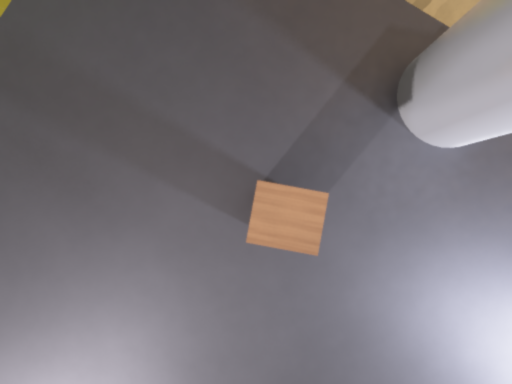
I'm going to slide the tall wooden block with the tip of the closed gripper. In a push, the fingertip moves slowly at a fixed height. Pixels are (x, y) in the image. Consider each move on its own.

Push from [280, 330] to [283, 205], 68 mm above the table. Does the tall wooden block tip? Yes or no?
Yes

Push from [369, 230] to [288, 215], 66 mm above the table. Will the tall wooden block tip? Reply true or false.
true
